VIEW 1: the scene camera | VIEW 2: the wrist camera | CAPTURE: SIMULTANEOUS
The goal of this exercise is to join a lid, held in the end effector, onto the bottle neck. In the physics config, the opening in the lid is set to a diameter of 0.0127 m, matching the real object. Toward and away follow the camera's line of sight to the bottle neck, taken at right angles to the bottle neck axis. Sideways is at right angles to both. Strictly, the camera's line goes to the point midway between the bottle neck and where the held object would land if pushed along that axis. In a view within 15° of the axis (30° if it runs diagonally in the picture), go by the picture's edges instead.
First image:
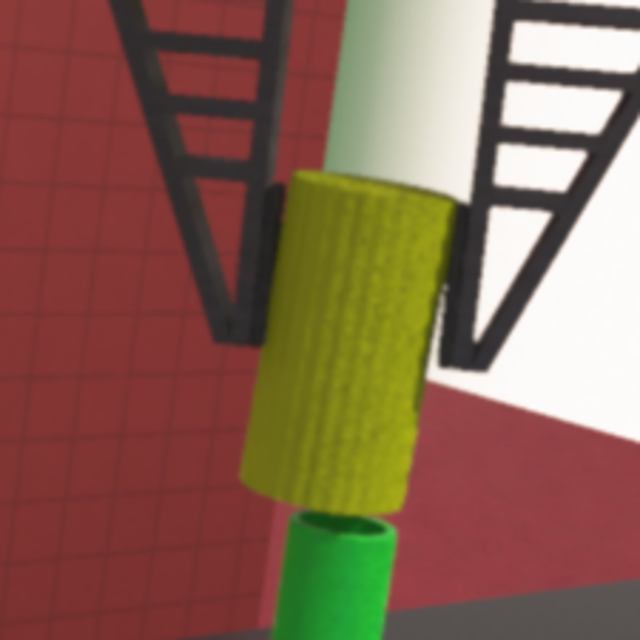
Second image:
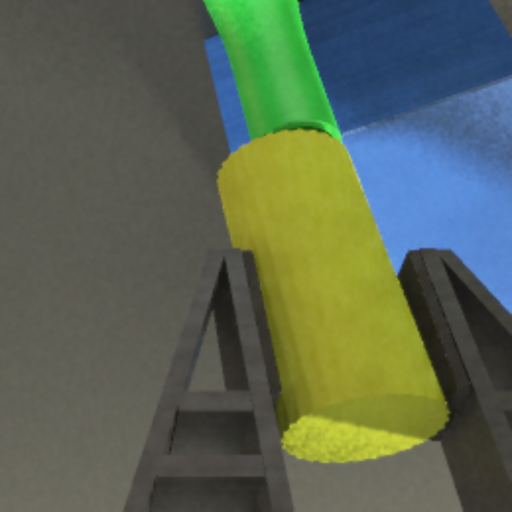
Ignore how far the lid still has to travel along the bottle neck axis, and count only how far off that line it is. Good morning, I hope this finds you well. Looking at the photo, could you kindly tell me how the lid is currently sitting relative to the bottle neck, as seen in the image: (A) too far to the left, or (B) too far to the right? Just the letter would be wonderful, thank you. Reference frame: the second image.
A
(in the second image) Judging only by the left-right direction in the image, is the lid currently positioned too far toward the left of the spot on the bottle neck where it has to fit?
Yes
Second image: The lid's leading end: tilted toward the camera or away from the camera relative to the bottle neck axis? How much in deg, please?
Toward, 2°
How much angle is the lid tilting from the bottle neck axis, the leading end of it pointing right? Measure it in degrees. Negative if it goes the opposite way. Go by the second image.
-1
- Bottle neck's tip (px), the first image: (343, 523)
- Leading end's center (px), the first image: (320, 489)
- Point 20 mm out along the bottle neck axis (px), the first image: (372, 327)
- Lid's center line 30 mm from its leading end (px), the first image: (374, 193)
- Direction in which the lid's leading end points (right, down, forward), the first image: [-0.14, 0.96, 0.22]
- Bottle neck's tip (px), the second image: (298, 149)
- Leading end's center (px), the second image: (282, 171)
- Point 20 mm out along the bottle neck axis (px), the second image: (344, 294)
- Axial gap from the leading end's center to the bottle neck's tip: 3.1 mm
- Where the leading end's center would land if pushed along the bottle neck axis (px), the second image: (277, 151)
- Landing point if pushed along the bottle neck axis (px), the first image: (316, 519)
